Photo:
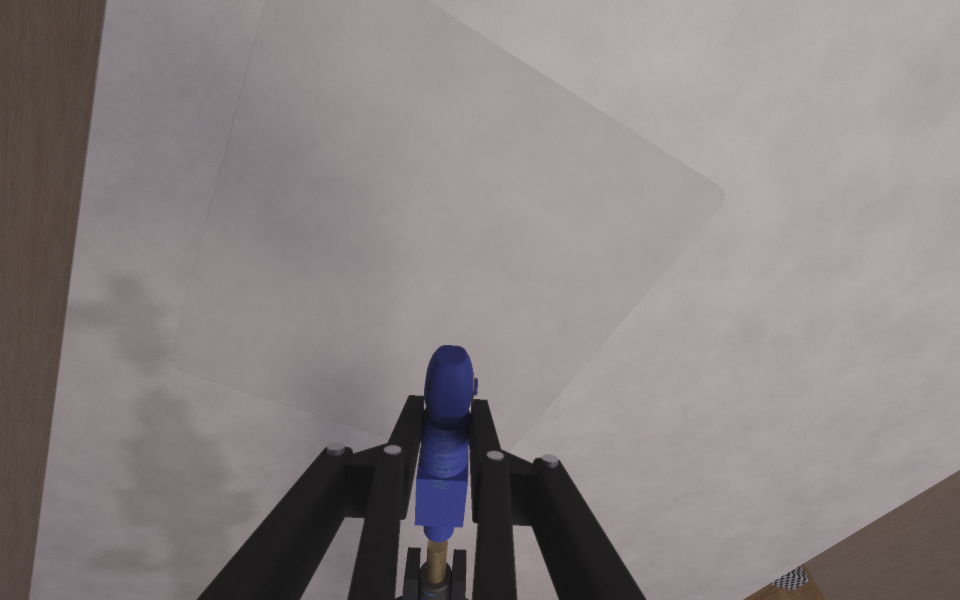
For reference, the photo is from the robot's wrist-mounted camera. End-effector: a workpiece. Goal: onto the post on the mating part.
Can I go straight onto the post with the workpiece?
Yes. It's lined up and straight, so slide it straight on.
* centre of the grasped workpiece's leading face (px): [438, 528]
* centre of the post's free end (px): [437, 543]
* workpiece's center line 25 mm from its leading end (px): [441, 489]
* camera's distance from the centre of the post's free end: 23.4 cm
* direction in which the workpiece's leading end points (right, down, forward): [-0.09, 0.87, 0.49]
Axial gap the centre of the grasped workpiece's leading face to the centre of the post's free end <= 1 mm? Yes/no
no
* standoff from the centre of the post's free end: 10.2 mm
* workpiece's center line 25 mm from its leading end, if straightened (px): [441, 489]
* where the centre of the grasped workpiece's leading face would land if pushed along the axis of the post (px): [437, 543]
